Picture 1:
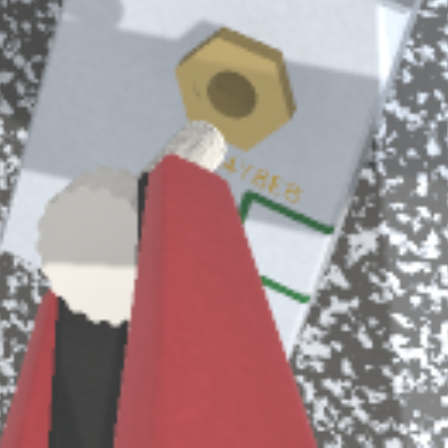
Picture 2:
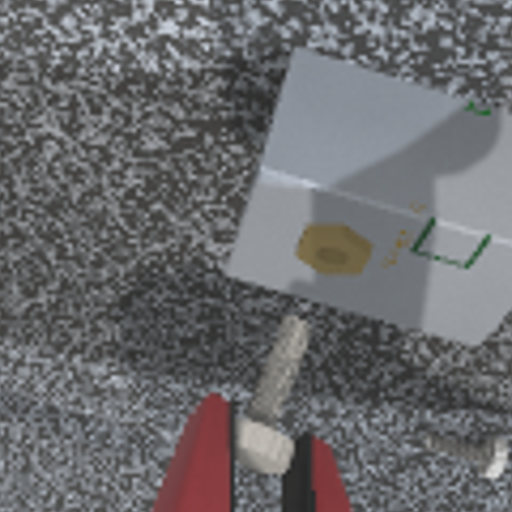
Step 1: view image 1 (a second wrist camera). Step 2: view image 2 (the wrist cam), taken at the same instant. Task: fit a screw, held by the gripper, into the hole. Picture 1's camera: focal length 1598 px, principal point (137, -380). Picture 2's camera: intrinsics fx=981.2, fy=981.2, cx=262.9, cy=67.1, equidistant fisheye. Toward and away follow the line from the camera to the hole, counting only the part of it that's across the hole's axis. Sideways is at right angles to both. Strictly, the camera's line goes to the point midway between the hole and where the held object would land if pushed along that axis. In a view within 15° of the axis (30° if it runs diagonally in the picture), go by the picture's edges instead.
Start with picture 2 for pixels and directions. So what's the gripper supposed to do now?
Tilt the screw's rear end 6° right and 5° toward the camera, pivoting on its tip. Move the screw 2 mm right and 1 mm away from the camera. Then guide it straight in.
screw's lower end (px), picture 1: (202, 143)
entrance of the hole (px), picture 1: (231, 94)
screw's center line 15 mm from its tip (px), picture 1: (121, 232)
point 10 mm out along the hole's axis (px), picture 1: (194, 158)
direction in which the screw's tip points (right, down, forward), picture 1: [0.41, -0.11, 0.91]
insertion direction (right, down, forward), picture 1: [0.35, -0.23, 0.91]
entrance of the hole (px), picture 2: (332, 256)
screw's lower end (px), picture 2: (297, 324)
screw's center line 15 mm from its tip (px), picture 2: (257, 432)
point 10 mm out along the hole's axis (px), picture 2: (317, 322)
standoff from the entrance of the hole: 11 mm
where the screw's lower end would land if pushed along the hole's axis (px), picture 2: (315, 249)
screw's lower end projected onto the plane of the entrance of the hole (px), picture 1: (244, 73)
